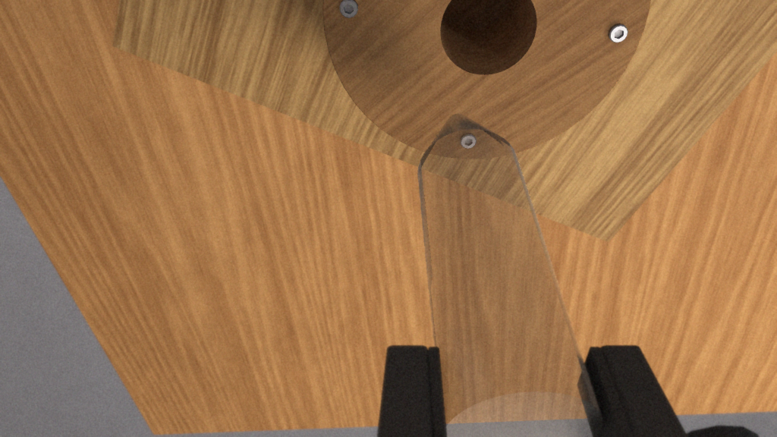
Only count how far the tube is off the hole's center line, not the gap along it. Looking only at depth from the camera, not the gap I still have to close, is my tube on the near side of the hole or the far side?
It's on the far side.
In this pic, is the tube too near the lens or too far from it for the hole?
Too far
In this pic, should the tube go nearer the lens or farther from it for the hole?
Nearer
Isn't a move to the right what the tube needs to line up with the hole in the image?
Yes
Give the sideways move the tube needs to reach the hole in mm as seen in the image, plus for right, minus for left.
+15 mm
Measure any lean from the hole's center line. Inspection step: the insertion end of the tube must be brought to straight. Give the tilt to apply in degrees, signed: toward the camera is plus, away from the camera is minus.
-5.4°
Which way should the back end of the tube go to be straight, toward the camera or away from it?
Toward the camera, by 5.4°.
